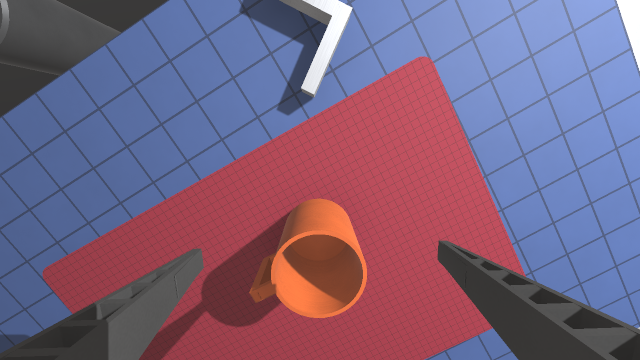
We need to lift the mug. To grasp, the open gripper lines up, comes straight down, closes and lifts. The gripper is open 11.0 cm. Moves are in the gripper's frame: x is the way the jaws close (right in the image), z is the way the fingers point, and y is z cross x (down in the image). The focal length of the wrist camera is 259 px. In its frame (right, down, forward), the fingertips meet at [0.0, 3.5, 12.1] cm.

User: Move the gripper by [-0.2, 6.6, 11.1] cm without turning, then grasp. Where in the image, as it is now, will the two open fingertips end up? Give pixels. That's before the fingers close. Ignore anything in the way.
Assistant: [260, 266] and [377, 262]

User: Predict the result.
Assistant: It's held firmly, and lifts cleanly.

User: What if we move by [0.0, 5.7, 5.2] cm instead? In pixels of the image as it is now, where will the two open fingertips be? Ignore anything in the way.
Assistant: [244, 297] and [399, 291]

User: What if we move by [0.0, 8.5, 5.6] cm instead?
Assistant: [248, 328] and [396, 322]
